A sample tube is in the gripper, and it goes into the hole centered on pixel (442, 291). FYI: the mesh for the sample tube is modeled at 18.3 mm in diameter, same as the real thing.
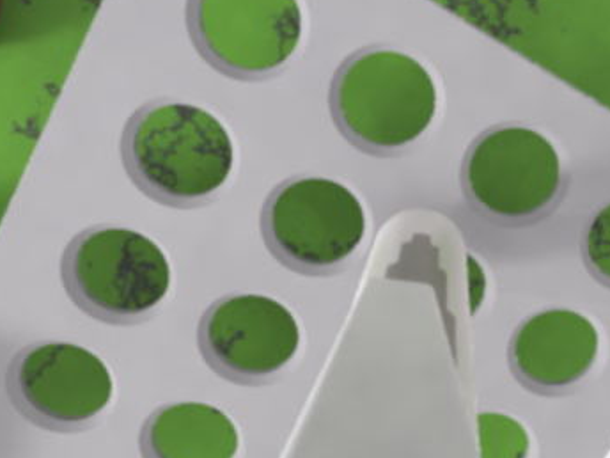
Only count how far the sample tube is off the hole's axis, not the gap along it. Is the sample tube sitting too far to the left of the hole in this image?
Yes

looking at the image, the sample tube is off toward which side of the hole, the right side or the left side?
the left side

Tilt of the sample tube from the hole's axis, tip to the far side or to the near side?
Far side

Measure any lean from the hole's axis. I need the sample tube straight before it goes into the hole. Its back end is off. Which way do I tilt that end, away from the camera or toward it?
Away from the camera.

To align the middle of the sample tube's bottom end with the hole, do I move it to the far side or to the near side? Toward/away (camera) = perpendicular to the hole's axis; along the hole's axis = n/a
Far side

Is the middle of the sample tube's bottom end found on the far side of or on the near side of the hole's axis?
Near side
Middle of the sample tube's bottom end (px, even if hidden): (419, 252)
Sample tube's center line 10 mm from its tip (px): (418, 266)
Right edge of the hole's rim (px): (486, 291)
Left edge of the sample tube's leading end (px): (378, 251)
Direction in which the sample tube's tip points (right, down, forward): [-0.06, -0.24, 0.97]

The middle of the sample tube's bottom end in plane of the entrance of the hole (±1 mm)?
No
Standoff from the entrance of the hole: 7 mm
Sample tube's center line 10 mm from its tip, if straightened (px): (418, 271)
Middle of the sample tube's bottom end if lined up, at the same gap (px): (442, 305)
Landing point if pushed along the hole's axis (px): (420, 239)
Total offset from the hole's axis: 13 mm
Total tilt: 5.1 deg
